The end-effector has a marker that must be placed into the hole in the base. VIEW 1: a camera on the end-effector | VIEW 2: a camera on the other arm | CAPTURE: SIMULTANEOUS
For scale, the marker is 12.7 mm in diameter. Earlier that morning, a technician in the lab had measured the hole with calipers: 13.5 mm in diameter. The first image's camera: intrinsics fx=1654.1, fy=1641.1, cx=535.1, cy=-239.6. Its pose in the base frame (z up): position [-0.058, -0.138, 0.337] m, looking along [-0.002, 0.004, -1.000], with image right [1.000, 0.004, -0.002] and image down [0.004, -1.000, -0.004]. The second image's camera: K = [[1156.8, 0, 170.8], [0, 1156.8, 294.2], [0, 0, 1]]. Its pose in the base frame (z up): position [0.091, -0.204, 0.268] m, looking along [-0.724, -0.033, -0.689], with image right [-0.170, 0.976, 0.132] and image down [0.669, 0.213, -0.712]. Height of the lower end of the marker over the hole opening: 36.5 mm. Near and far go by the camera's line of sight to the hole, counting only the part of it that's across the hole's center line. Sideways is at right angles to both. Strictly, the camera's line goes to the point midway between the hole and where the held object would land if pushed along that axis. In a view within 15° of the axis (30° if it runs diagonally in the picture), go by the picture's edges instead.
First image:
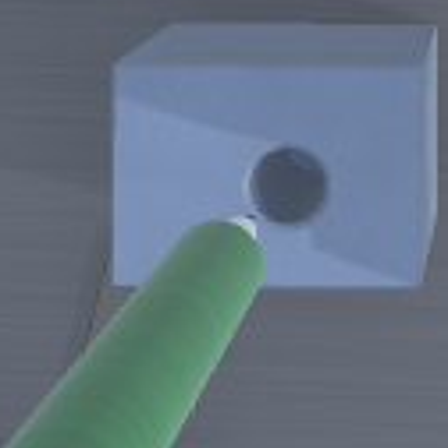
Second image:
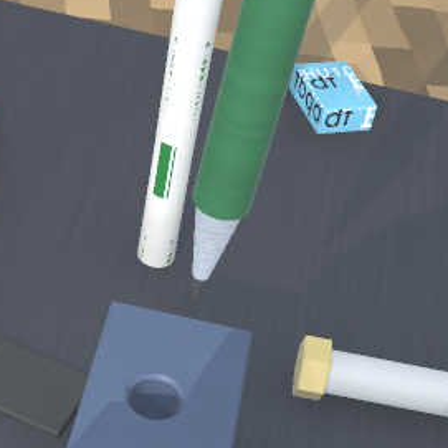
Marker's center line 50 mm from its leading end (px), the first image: (188, 308)
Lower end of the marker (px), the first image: (250, 218)
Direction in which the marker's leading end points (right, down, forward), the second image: [-0.18, 0.68, 0.71]
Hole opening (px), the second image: (155, 396)
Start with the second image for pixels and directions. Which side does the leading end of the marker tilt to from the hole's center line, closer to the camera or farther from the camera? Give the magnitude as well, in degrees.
Farther, 1.4°
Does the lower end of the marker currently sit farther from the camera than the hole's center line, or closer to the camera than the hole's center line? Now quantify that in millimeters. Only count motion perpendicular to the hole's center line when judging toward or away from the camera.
0 mm
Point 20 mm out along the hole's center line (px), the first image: (268, 218)
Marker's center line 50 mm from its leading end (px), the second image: (242, 125)
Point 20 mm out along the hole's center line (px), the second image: (165, 342)
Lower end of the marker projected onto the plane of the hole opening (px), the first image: (286, 161)
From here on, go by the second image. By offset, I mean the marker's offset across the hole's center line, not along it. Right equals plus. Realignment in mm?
-5 mm
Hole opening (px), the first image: (286, 187)
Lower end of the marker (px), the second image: (194, 297)
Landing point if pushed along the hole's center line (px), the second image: (173, 400)
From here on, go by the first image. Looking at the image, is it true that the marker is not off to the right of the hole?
Yes
